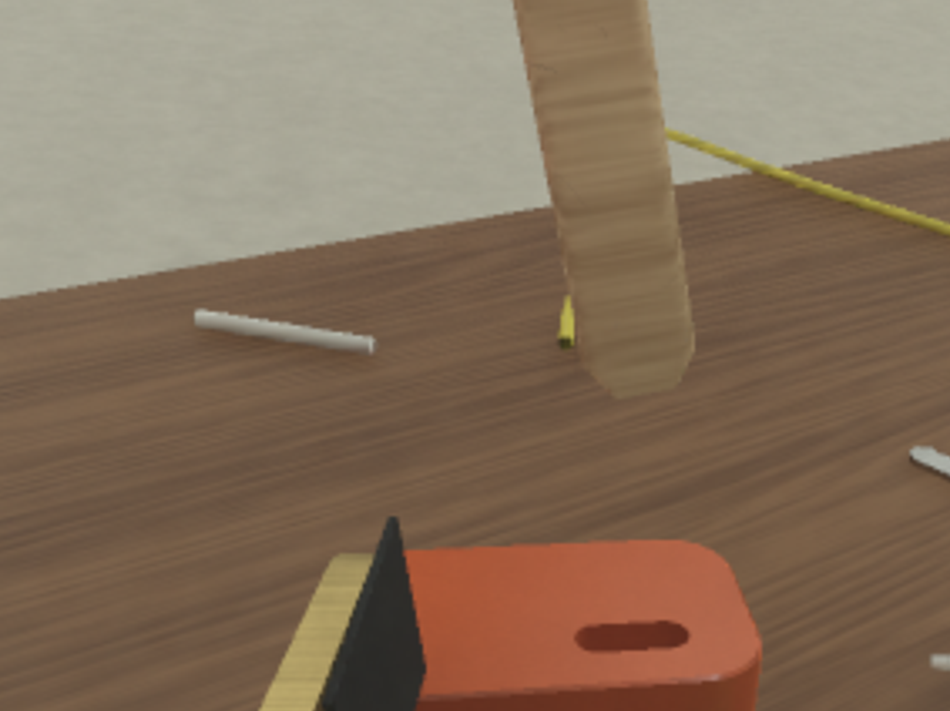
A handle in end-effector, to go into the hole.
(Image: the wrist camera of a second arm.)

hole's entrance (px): (632, 636)
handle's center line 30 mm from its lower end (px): (597, 105)
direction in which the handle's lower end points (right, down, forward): [0.10, 0.81, 0.58]
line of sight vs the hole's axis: 55 degrees
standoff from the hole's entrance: 32.9 mm
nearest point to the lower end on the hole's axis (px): (648, 383)
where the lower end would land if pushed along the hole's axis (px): (629, 643)
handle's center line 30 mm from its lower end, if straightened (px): (662, 101)
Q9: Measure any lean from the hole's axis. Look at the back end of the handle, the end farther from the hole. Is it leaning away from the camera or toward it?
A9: Toward it
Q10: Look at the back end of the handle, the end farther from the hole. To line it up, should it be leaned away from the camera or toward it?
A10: Away
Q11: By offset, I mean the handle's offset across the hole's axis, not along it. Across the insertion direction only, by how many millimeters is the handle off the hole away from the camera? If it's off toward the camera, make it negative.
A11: -1.5 mm
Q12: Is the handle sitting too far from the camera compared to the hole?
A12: No
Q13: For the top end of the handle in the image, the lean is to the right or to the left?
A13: left
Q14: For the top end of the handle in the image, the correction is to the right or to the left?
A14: right
